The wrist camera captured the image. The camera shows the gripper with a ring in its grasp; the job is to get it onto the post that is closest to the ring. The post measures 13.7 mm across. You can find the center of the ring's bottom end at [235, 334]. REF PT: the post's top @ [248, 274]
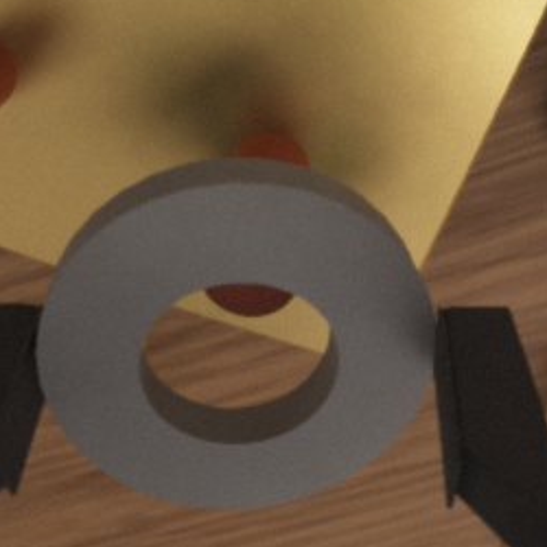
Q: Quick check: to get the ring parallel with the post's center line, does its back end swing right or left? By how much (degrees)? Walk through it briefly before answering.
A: Leading end at [235, 334]
10 mm back along its center line: [240, 380]
If it were straight, that would be at [226, 380]
The difference has a component of 13.7 px right
At about 8.15 px/mm, that's 13.7 / 8.15 = 1.7 mm
Its back end leans asin(1.7 / 10) = 10° that way, so its leading end points left
Answer: left, 10°
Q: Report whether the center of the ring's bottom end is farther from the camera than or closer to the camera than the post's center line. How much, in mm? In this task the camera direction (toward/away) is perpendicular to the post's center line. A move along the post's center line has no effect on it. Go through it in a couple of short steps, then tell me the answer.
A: Leading end at [235, 334], post at [248, 274]
Gap along the axis ≈ 4.5 mm
Pushed straight on, it lands at [239, 316]
Its miss has a component of 42.7 px farther from the camera
Scale that way ≈ 6.23 px/mm
Offset = 42.7 / 6.23 = 6.9 mm
Answer: farther, 6.9 mm
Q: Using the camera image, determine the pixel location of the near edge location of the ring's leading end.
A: [270, 158]
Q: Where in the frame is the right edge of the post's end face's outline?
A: [299, 284]
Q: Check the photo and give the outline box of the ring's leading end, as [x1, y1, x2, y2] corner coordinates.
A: [45, 157, 421, 471]
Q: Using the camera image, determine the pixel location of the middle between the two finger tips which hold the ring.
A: [237, 333]
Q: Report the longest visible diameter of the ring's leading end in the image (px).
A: 377 px
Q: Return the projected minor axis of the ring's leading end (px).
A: 314 px
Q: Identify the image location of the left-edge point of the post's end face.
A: [198, 264]
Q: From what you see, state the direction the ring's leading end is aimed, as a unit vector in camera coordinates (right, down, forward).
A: [-0.17, -0.48, 0.86]
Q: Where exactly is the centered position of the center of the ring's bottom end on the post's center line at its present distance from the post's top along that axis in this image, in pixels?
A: [245, 292]
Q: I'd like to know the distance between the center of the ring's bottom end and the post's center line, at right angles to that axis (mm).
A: 6.9 mm
